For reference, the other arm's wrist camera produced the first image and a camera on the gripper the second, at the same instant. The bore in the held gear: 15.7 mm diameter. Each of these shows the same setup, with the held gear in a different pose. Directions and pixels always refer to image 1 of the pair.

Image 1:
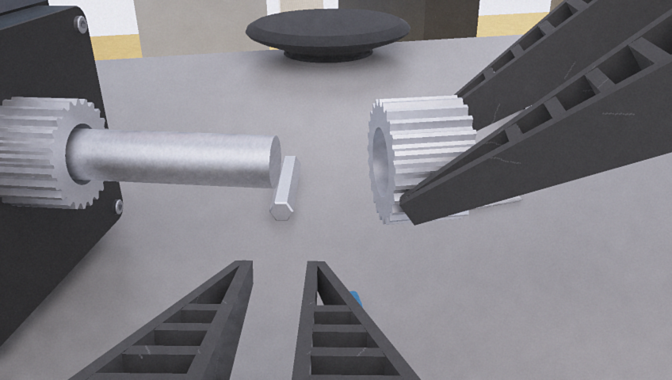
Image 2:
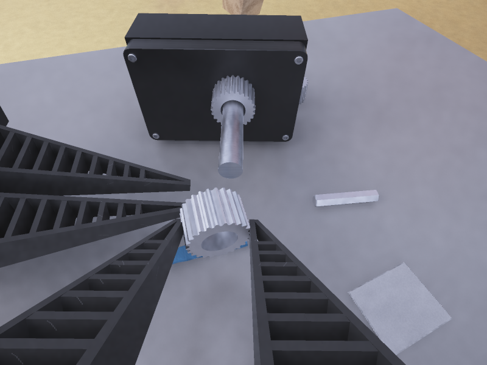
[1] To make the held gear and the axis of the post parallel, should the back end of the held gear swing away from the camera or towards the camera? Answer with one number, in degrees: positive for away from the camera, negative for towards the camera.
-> -15

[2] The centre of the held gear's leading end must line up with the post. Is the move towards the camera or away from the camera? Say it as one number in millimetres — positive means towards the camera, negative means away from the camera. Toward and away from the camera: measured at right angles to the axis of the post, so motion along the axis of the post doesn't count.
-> -8.9

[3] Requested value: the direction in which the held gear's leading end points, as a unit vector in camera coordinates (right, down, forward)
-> [-0.99, 0.07, -0.13]

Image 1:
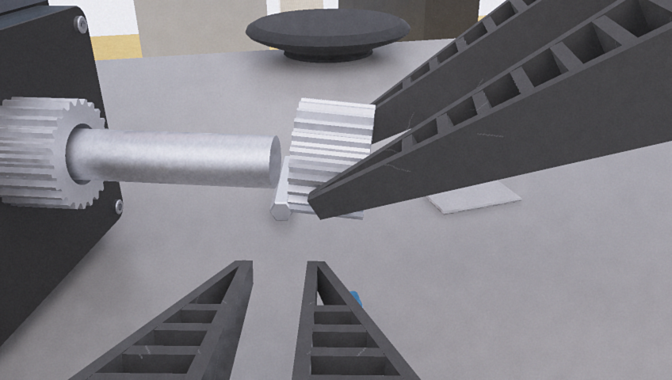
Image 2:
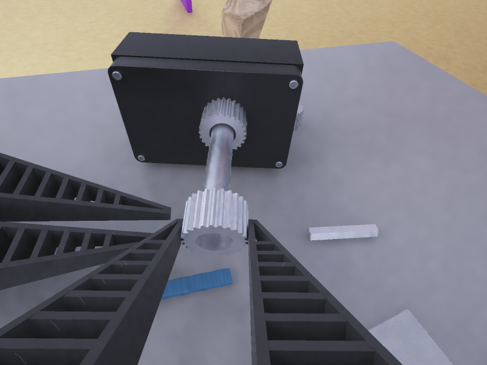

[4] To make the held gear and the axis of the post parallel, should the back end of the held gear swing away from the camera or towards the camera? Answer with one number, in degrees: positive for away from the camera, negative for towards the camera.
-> -3

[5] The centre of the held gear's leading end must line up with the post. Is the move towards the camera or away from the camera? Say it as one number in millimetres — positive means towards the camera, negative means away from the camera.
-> 1.0

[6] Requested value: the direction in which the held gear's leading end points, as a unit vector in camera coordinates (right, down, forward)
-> [-0.99, -0.11, 0.06]

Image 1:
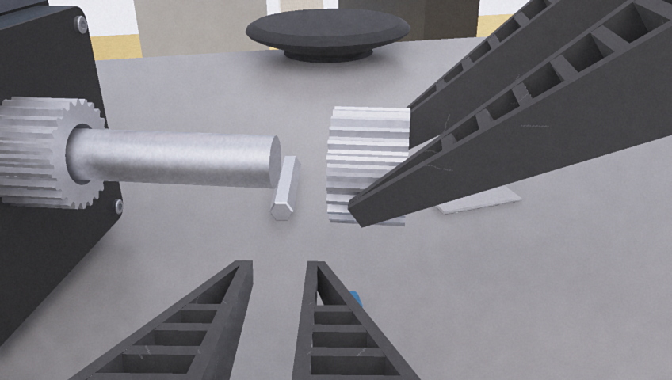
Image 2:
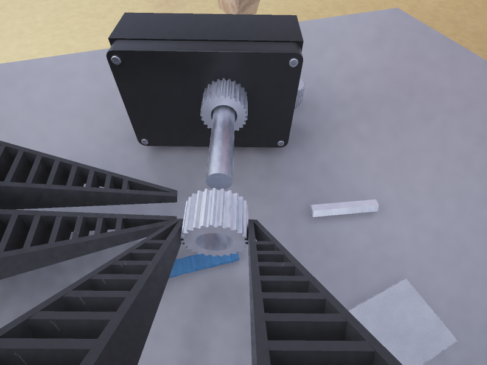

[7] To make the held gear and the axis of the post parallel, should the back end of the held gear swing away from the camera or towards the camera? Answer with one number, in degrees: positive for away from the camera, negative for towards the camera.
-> 0

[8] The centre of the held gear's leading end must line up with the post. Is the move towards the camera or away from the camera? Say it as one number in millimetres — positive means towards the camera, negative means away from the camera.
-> 0.0

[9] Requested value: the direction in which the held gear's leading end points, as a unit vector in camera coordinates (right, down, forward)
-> [-0.99, -0.05, 0.12]

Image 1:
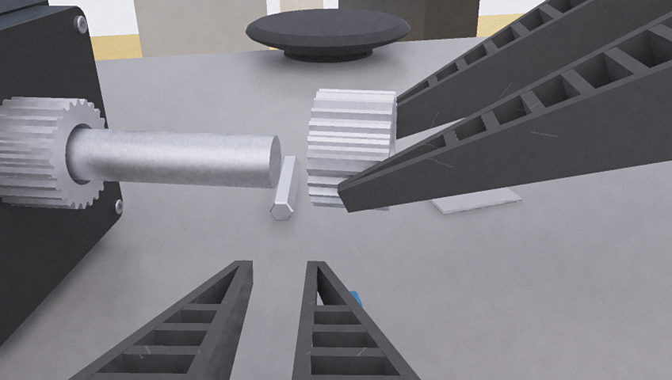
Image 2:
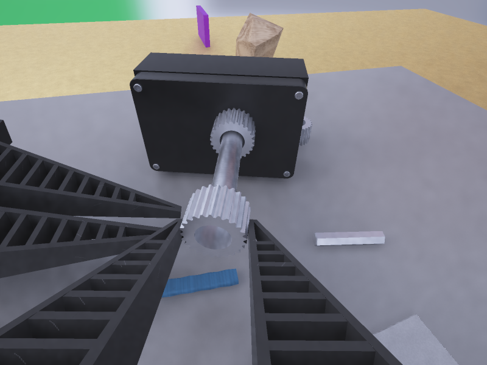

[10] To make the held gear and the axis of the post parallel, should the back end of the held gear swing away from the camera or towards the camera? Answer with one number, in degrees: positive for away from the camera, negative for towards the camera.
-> 2

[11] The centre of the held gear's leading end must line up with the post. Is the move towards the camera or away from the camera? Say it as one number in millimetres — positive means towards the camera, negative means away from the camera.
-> -1.2

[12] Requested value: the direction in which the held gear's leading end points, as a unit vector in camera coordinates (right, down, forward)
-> [-0.99, -0.06, 0.15]
